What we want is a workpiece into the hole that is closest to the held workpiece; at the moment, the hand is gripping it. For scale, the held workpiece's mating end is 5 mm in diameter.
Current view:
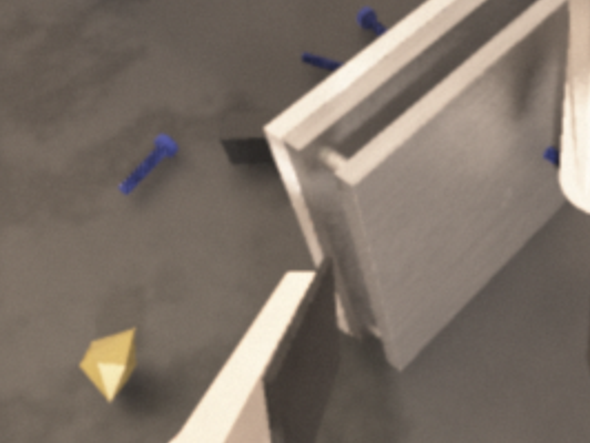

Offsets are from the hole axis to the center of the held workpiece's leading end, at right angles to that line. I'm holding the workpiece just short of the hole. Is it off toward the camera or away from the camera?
It's off toward the camera.

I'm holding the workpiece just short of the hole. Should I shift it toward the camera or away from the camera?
I should shift it away from the camera.

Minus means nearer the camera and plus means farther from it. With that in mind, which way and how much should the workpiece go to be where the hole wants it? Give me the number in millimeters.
+3.7 mm
